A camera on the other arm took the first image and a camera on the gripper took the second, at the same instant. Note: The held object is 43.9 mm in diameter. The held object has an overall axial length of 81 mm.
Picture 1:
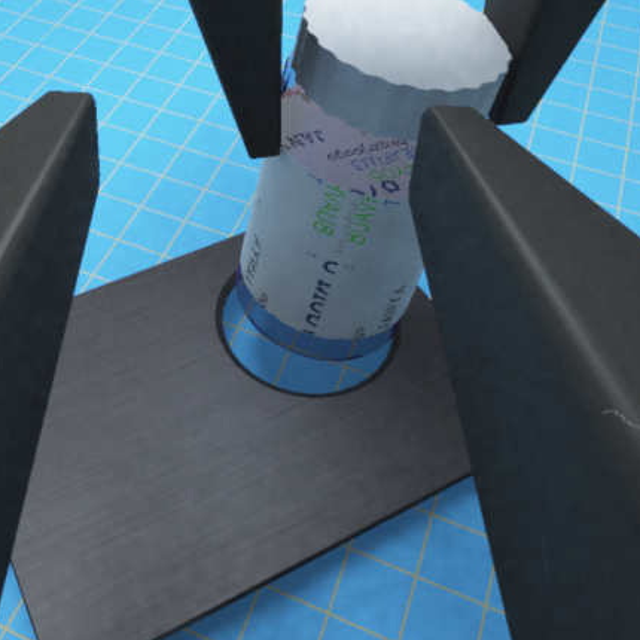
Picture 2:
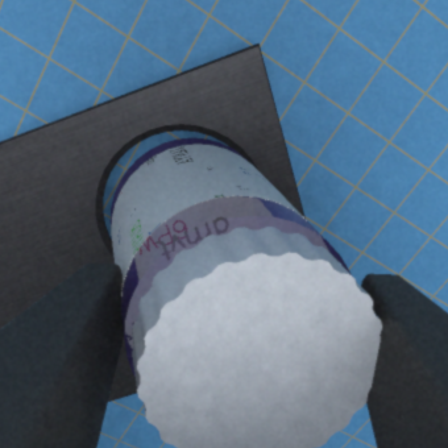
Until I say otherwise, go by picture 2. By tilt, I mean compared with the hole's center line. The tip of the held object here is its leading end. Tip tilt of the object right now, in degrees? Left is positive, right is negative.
+8°

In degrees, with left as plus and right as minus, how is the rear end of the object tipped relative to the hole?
-8°

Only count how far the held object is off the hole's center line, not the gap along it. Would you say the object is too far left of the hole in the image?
No

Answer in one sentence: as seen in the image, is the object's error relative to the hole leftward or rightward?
Its error is rightward.

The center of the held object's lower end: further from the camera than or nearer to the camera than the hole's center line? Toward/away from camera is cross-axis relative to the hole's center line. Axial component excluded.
Nearer

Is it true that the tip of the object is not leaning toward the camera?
Yes

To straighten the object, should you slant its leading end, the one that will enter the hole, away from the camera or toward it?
toward
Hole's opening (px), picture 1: [307, 316]
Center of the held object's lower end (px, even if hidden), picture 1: [316, 297]
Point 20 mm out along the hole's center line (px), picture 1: [315, 268]
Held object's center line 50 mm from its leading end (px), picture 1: [365, 150]
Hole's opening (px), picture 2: [182, 213]
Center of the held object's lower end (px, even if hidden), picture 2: [189, 218]
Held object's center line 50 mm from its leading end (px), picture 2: [225, 292]
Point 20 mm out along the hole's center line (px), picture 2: [182, 240]
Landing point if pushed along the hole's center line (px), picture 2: [189, 210]
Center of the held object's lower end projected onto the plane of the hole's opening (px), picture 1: [314, 312]
